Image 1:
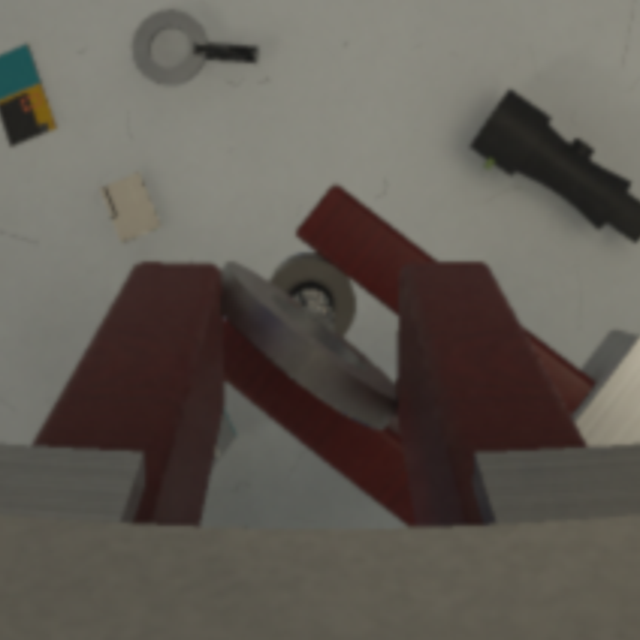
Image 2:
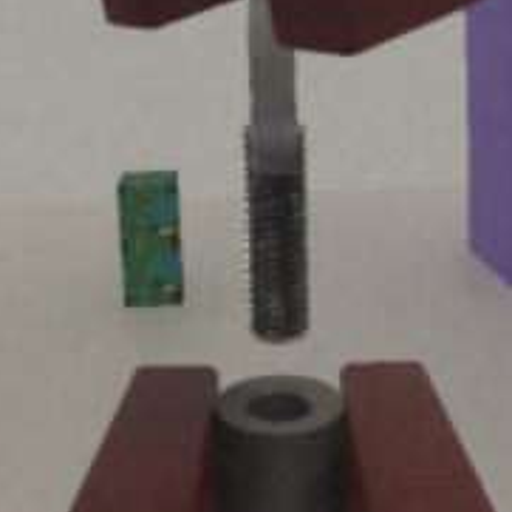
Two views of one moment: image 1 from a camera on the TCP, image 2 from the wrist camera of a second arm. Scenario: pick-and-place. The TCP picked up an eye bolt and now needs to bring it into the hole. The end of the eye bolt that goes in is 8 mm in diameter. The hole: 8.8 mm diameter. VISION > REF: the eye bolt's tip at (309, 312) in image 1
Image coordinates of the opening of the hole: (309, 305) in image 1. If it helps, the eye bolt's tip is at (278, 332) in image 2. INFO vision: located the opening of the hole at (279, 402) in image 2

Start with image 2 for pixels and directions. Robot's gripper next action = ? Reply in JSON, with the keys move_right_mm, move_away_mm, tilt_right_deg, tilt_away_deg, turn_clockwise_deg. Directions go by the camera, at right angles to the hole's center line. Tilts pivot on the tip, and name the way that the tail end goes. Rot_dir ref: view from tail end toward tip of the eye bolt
{"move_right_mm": 0.0, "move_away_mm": 0.0, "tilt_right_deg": 0, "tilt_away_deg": 0, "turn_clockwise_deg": 0}
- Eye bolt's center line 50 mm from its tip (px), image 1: (304, 360)
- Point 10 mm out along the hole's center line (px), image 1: (309, 312)
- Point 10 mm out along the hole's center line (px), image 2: (278, 332)
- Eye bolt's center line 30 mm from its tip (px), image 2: (273, 96)
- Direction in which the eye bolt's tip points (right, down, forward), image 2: [0.04, 0.98, 0.21]
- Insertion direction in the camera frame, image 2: [0.03, 0.98, 0.22]
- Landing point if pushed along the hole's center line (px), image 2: (279, 402)
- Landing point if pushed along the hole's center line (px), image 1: (309, 305)

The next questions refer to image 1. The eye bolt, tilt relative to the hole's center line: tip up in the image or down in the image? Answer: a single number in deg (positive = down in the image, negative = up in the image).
0
